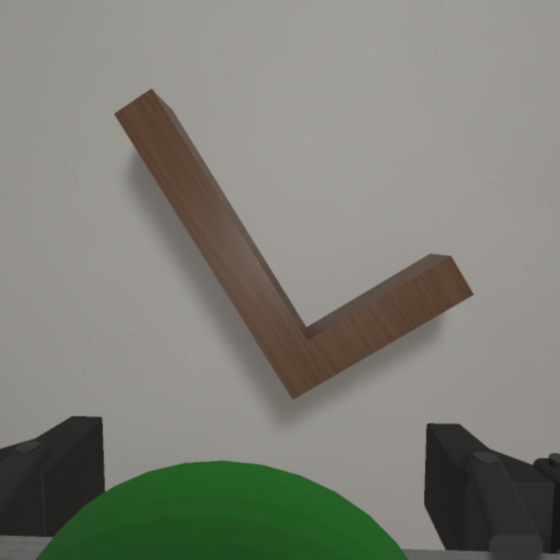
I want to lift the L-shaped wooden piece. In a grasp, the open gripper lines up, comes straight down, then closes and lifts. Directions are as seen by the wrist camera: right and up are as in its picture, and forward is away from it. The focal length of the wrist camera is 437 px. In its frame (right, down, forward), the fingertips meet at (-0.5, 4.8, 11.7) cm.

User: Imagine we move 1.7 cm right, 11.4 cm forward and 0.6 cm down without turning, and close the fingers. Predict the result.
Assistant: It slips out as the fingers close.
